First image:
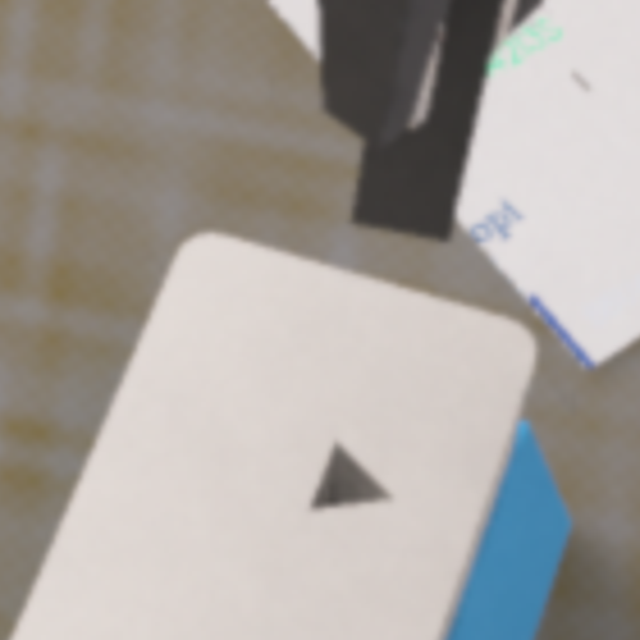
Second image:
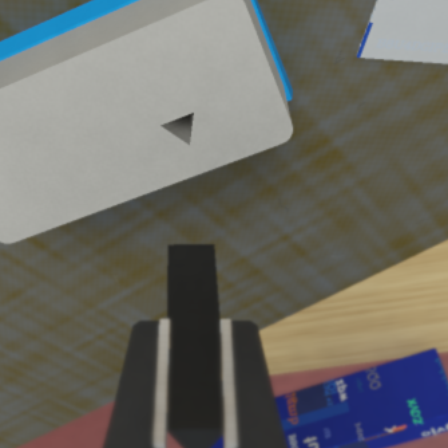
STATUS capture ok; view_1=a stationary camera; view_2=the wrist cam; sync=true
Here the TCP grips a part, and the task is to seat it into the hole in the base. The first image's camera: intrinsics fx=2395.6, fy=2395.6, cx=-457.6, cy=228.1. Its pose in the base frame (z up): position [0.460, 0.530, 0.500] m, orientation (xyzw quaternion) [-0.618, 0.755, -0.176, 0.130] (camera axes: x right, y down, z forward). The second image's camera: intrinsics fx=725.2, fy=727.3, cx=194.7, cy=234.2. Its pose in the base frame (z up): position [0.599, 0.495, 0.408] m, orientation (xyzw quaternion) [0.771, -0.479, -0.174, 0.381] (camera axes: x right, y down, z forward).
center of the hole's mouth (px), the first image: (346, 483)
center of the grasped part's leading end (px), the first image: (404, 210)
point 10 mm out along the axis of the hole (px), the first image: (353, 433)
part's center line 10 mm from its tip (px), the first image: (419, 136)
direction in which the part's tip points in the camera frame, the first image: [0.19, 0.54, 0.82]
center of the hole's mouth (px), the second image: (181, 127)
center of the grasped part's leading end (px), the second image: (191, 255)
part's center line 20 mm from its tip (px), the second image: (194, 344)
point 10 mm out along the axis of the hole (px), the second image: (179, 151)
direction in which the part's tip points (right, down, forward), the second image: [-0.02, -0.58, 0.81]
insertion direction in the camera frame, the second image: [0.01, -0.58, 0.82]
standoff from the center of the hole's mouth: 43.9 mm
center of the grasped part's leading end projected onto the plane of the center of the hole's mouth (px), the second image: (194, 127)
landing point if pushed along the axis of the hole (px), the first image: (366, 463)

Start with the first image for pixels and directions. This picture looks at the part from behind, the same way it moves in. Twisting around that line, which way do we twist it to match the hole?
Counterclockwise.

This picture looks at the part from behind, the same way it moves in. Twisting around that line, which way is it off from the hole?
Clockwise.

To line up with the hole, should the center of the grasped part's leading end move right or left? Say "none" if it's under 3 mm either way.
none

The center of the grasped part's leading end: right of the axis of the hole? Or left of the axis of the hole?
right

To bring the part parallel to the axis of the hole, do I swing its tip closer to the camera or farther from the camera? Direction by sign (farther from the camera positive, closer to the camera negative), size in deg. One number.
1

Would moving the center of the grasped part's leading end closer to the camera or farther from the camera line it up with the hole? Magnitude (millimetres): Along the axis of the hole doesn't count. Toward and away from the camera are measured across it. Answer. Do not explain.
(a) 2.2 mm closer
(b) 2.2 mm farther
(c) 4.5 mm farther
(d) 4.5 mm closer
a

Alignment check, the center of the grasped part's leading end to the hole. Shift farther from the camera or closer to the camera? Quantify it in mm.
2.2 mm closer

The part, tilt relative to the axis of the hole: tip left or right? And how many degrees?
1° left
